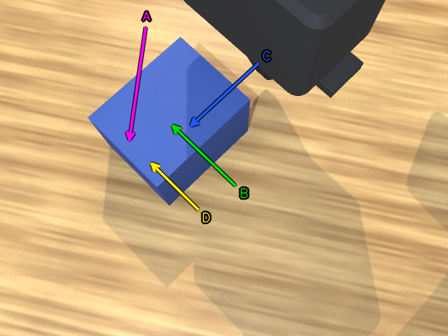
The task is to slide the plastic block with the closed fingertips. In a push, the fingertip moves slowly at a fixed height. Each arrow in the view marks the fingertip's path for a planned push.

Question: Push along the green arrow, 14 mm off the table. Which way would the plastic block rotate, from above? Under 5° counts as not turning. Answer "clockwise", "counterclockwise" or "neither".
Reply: neither
